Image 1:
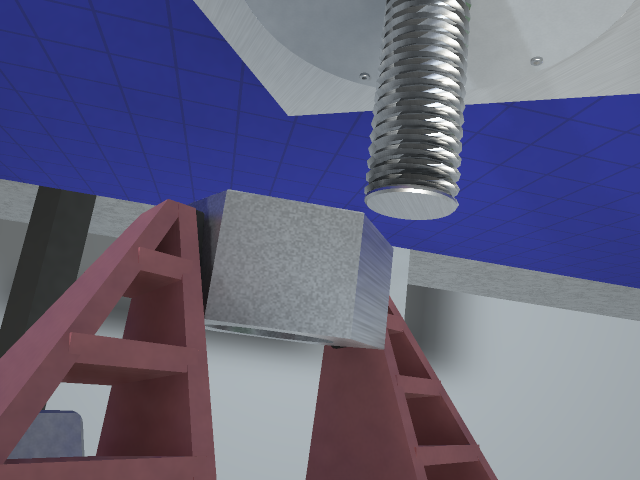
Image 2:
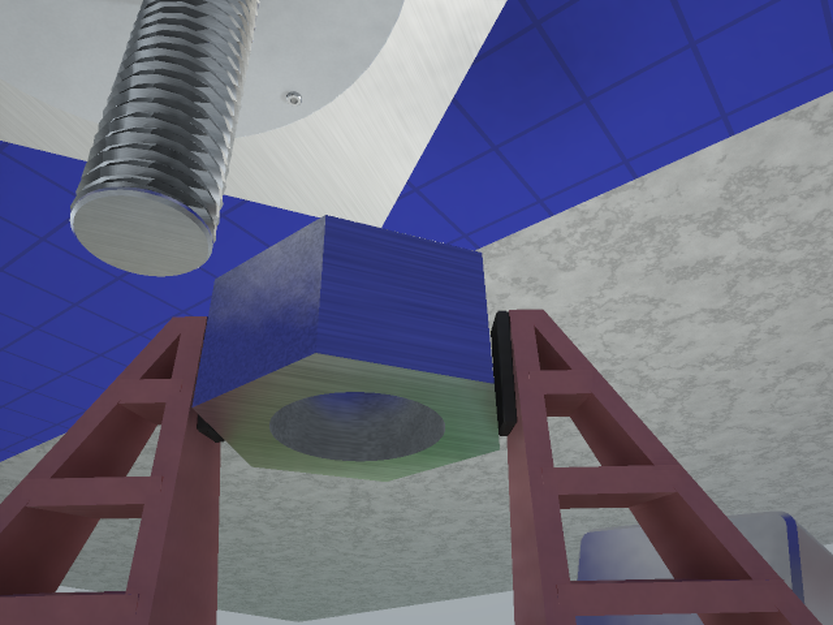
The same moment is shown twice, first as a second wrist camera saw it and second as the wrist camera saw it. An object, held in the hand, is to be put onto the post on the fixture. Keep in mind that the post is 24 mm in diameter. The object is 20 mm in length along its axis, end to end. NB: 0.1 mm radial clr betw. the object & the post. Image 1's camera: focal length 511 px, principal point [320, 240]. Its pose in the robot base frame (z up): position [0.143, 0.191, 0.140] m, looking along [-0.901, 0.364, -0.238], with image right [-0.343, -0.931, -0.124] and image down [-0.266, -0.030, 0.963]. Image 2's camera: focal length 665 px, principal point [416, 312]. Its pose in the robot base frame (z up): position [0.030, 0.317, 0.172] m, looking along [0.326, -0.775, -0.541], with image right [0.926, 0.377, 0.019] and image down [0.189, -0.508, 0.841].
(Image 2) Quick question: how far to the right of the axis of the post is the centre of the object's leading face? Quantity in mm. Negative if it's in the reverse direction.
35.7
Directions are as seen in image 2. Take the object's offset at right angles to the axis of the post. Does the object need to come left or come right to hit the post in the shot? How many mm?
Left, 35.7 mm
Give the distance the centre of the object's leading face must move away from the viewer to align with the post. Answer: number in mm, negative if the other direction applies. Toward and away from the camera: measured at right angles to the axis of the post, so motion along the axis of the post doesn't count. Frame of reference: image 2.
13.6
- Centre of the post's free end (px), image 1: [409, 206]
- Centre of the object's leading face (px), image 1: [284, 229]
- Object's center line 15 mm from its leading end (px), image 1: [273, 305]
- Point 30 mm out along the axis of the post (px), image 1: [399, 326]
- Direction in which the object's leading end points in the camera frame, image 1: [0.12, -0.96, 0.24]
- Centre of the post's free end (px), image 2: [142, 239]
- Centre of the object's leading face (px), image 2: [361, 307]
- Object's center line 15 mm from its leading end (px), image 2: [359, 395]
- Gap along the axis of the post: 16.4 mm
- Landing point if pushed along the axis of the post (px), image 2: [364, 225]
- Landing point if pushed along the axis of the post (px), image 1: [296, 151]
